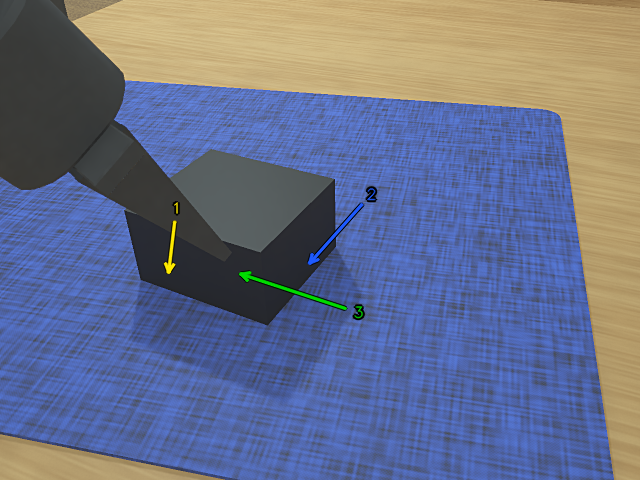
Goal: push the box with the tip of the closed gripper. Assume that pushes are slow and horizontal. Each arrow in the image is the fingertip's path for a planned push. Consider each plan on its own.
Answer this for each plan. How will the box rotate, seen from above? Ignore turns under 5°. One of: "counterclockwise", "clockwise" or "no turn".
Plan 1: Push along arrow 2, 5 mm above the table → clockwise
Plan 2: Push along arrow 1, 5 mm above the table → counterclockwise
